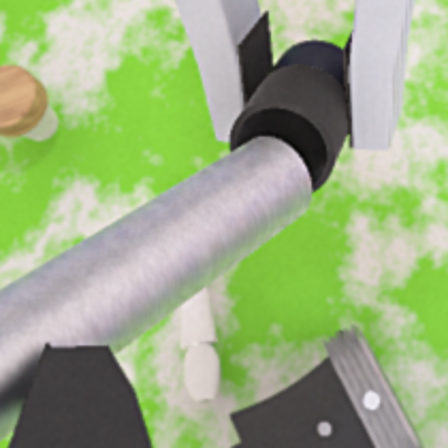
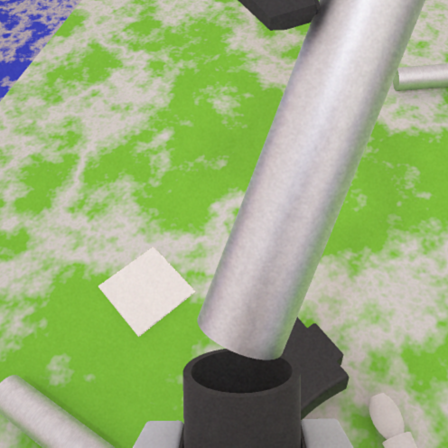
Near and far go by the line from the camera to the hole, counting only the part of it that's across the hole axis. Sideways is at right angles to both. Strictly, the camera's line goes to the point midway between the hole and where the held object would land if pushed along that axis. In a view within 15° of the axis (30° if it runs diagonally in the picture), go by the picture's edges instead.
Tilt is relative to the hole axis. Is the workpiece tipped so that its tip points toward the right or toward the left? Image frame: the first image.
Its tip points toward the right.
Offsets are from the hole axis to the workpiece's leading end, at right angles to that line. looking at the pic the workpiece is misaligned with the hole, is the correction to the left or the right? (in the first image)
to the left
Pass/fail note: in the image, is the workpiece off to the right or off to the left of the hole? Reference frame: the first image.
Off to the right
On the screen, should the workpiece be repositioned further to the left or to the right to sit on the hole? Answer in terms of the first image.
It should be repositioned further to the left.
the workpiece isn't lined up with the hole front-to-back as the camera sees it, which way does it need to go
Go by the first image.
forward, toward the camera
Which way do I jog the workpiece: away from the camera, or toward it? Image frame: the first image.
toward
